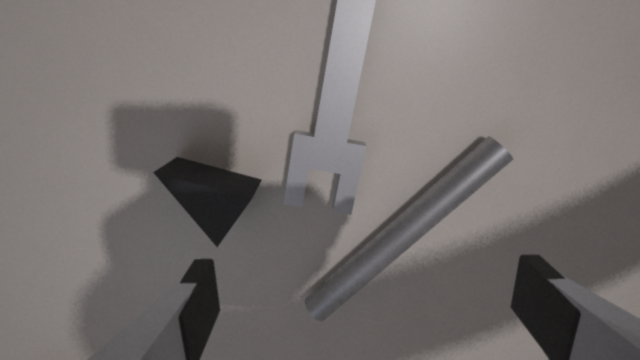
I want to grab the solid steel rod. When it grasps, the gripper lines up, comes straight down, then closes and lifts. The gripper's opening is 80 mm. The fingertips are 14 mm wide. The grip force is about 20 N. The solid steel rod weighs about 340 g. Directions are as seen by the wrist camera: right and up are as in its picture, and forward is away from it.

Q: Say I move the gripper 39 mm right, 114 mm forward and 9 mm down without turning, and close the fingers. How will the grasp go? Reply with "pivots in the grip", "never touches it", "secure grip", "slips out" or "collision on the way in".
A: never touches it

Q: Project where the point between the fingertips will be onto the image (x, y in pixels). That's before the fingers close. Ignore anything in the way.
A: (407, 241)

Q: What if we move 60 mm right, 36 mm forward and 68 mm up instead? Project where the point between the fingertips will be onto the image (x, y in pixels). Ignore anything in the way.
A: (515, 71)

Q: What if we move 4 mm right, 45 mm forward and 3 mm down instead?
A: (361, 256)

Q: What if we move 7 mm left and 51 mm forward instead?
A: (331, 247)

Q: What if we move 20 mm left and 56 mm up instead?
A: (290, 75)
